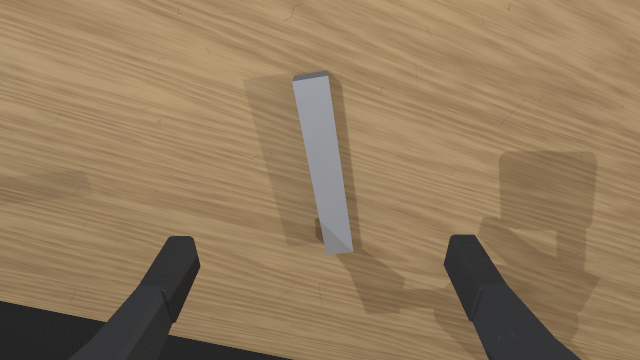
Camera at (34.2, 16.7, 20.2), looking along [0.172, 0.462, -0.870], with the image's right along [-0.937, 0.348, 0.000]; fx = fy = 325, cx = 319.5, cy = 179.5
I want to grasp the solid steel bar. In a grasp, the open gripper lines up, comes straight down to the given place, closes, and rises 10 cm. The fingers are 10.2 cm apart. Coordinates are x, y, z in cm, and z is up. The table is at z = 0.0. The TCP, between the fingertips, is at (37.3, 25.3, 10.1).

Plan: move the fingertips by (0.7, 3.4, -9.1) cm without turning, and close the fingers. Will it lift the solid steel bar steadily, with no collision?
Yes

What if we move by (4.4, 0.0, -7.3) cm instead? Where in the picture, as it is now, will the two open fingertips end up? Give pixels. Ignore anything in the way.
(174, 190) and (336, 189)

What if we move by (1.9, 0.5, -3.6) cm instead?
(193, 220) and (387, 219)

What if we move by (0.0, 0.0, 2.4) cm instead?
(175, 298) and (469, 296)

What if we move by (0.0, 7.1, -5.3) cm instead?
(281, 274) and (437, 273)
